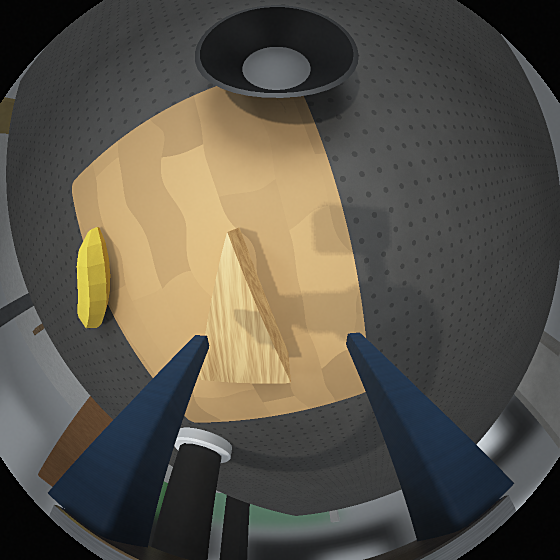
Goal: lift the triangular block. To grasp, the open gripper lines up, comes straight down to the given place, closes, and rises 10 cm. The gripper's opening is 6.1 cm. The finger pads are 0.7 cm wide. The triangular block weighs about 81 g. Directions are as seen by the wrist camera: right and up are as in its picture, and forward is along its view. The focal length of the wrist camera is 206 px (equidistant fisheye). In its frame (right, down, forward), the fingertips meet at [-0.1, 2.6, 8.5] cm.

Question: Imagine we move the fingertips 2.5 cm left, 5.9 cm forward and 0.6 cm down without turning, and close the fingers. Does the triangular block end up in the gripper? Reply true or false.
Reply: true

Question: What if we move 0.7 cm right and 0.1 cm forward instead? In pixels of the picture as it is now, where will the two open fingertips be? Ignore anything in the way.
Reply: [223, 341] and [360, 337]

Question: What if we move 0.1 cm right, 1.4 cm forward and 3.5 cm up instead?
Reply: [217, 263] and [340, 262]

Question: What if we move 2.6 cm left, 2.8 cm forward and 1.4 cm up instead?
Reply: [182, 300] and [285, 300]

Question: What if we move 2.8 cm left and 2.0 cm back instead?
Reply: [130, 347] and [284, 358]

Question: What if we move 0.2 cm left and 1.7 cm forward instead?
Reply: [214, 331] and [332, 330]

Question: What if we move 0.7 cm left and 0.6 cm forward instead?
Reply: [199, 336] and [328, 335]

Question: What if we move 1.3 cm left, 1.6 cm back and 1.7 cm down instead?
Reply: [172, 387] and [324, 392]

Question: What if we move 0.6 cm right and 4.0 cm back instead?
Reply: [181, 383] and [408, 373]
